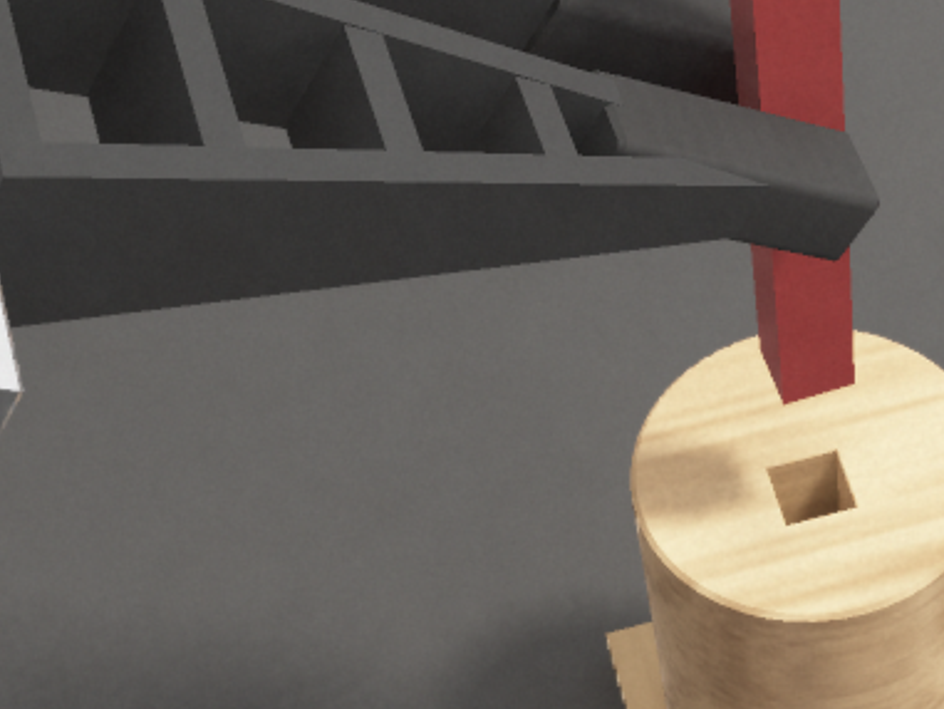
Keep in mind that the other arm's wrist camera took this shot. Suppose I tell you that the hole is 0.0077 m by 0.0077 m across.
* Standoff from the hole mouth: 20.7 mm
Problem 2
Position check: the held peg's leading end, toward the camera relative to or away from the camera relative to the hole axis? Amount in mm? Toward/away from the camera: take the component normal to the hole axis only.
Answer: Toward, 0.4 mm
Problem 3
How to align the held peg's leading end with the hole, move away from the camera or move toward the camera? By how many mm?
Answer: Away, 0.4 mm
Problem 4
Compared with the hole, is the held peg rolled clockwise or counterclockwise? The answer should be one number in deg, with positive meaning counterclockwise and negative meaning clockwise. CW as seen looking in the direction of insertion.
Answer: +3
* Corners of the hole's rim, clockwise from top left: (765, 467), (835, 450), (856, 506), (785, 525)
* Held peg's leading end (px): (807, 368)
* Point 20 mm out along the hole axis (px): (803, 369)
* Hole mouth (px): (811, 487)
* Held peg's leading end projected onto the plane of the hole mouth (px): (815, 490)
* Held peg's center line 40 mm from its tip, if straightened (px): (788, 81)
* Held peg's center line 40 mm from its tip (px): (789, 80)
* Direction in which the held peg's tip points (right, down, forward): [-0.01, 0.58, 0.81]
